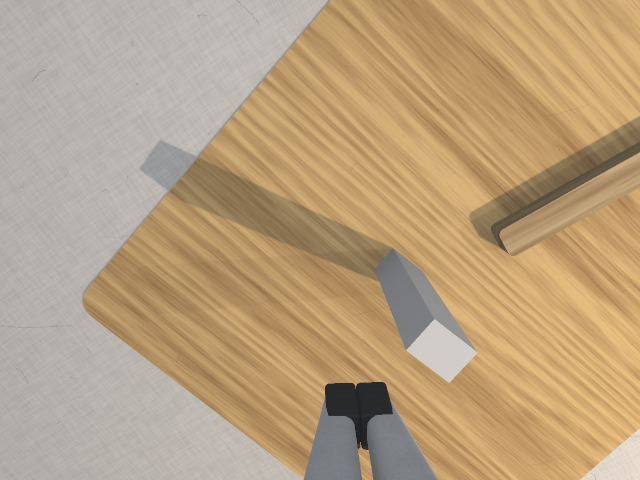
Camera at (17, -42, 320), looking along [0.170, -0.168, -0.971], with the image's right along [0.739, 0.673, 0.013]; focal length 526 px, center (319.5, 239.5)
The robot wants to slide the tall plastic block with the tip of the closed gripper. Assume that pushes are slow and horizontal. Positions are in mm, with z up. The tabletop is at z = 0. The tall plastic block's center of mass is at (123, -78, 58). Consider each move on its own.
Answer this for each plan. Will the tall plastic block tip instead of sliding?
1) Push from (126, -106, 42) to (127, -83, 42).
Yes.
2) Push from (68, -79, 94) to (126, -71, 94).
Yes.
